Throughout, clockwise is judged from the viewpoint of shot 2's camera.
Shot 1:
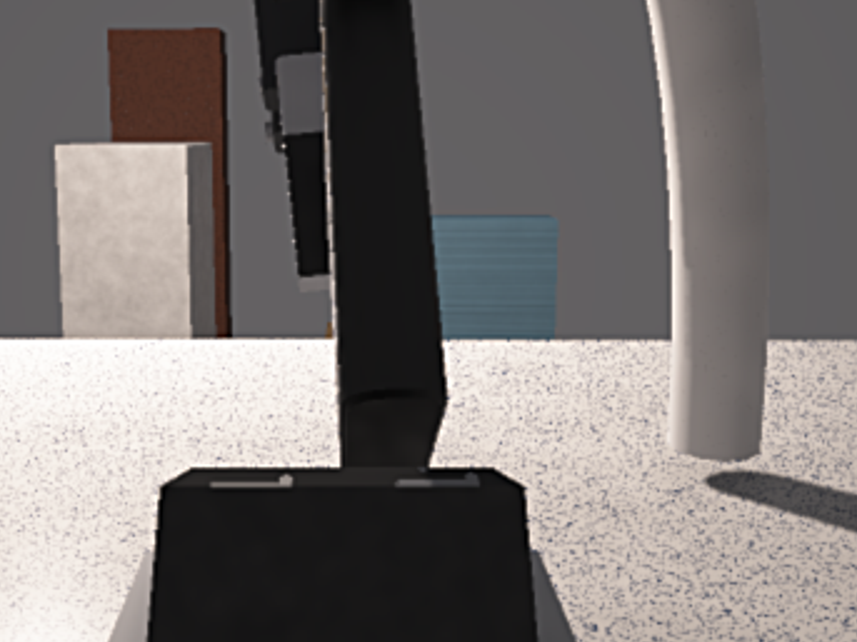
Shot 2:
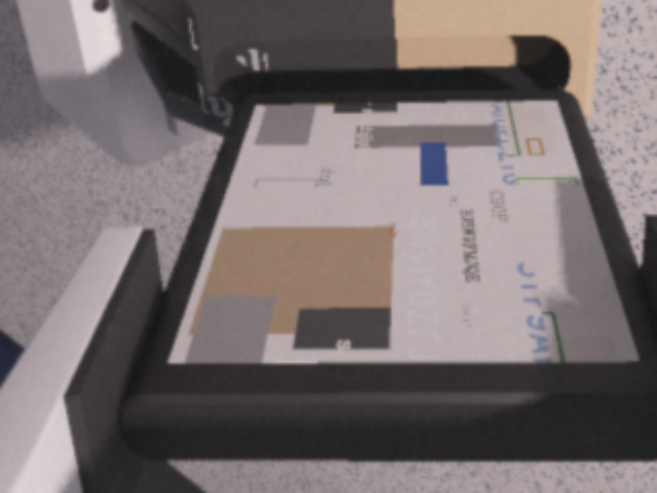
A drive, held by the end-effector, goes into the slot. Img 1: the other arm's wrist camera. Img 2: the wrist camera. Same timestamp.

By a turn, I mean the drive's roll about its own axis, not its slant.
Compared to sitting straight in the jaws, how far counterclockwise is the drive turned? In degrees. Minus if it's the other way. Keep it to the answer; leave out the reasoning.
0
